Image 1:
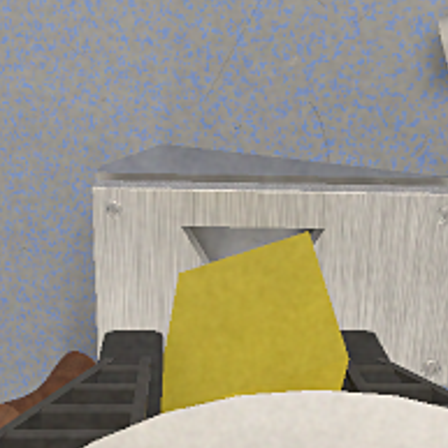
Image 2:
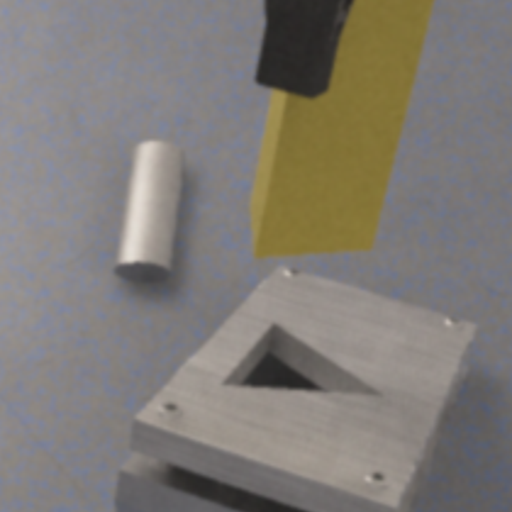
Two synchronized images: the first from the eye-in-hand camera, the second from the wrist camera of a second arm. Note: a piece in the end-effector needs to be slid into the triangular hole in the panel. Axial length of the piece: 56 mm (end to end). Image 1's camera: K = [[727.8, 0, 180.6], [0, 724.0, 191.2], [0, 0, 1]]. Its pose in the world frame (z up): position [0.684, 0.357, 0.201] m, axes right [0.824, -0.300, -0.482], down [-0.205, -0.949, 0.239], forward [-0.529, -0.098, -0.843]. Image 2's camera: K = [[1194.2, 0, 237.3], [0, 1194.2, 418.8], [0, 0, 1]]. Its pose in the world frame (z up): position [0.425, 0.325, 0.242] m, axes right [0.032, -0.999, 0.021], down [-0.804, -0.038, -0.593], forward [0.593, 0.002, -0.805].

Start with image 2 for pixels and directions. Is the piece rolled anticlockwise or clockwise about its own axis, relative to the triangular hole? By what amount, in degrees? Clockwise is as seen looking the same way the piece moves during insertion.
anticlockwise, 21°

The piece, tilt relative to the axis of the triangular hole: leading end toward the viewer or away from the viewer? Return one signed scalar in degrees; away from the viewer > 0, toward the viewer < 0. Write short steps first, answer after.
If it were straight, the piece would be seen about 69° from end-on
It's seen about 69° from end-on
Its rear end leans 69 - 69 = 0°
=> 0

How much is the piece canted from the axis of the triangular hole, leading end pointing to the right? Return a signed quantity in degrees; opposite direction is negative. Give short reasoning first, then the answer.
Leading end at [292, 237]
30 mm back along its center line: [321, 98]
If it were straight, that would be at [321, 98]
The difference has a component of 0.0 px to the right
At about 5.01 px/mm, that's 0.0 / 5.01 = 0.0 mm
Its rear end leans asin(0.0 / 30) = 0° that way
=> 0

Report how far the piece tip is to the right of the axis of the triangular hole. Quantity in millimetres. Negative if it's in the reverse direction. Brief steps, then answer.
Leading end at [292, 237], triangular hole at [293, 366]
Gap along the axis ≈ 29.1 mm
Pushed straight in, it lands at [266, 357]
Its miss has a component of 28.3 px to the left
Scale that way ≈ 4.47 px/mm
Offset = 28.3 / 4.47 = 6.3 mm
=> -6.3

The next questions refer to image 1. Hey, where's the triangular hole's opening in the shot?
[251, 265]

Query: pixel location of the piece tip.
[255, 287]

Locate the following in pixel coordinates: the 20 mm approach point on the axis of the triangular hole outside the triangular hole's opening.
[253, 296]

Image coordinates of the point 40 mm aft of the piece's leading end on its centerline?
[263, 380]

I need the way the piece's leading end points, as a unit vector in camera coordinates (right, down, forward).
[0.07, -0.27, 0.96]

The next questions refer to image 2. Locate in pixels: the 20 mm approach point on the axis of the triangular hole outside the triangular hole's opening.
[311, 285]

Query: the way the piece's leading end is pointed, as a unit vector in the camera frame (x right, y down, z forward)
[-0.18, 0.85, 0.49]

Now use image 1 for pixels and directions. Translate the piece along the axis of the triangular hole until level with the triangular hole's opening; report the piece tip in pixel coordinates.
[252, 242]

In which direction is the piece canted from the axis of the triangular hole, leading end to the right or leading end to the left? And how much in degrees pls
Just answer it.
0°

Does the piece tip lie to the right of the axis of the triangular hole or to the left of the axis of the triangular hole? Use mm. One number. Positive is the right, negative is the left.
0.6
